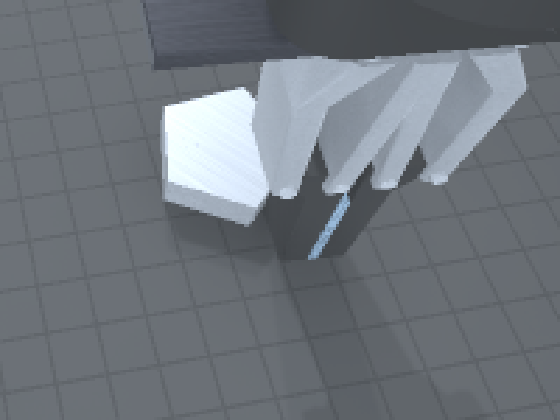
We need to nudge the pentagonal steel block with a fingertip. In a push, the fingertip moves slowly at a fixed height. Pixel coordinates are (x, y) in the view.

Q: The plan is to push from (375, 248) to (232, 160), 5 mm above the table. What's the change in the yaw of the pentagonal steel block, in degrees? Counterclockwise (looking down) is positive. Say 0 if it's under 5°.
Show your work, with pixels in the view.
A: In the view, it goes mostly left.
The center of mass is at (223, 154).
The push's line passes through the center of mass.
Pushing left, through the center of mass, slides it with almost no turn.
Answer: 0
